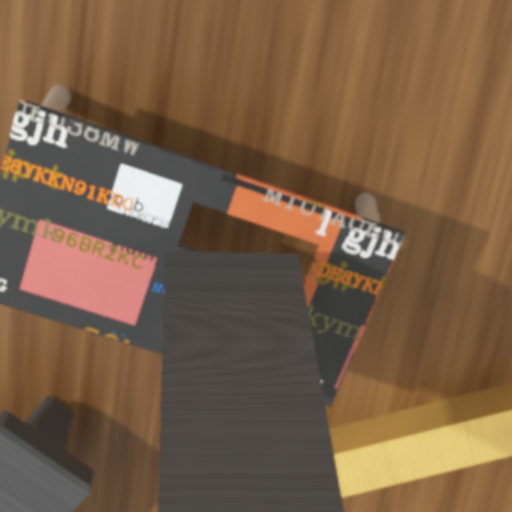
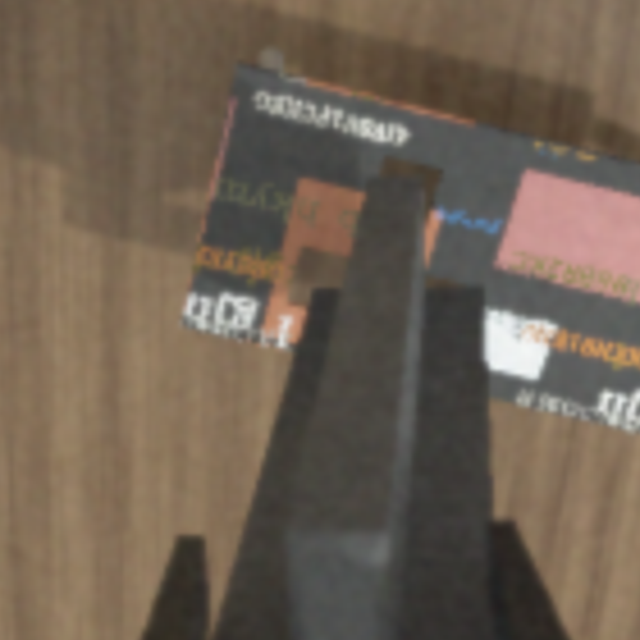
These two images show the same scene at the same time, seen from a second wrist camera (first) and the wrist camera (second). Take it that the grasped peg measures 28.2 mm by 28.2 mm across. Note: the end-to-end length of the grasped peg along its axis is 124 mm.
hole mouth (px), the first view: [235, 281]

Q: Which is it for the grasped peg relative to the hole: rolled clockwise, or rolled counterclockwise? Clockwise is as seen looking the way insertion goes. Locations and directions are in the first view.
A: counterclockwise

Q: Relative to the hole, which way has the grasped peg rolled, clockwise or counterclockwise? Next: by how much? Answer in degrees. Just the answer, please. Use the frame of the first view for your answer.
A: 16.7° counterclockwise

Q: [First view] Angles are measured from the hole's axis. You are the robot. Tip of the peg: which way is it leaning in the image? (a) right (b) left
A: b
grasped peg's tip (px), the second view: [397, 259]
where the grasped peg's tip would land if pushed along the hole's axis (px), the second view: [395, 236]
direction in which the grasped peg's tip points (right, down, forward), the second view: [0.10, -0.44, 0.89]

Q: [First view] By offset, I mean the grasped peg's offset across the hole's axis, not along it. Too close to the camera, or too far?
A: Too far.

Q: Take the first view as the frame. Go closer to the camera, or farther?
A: Closer.
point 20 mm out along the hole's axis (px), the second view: [393, 289]
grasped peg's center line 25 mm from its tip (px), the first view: [233, 368]
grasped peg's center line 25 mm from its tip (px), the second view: [391, 309]

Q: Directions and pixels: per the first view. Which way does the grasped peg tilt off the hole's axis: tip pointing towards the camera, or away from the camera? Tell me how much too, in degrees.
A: 3.5° towards
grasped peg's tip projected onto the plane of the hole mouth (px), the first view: [231, 287]
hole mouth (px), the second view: [390, 245]
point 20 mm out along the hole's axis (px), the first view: [232, 320]
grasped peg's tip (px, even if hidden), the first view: [229, 308]

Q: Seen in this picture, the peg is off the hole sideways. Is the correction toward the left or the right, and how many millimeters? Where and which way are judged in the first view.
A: Toward the right, 1 mm

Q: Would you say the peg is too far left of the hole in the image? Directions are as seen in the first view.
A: Yes
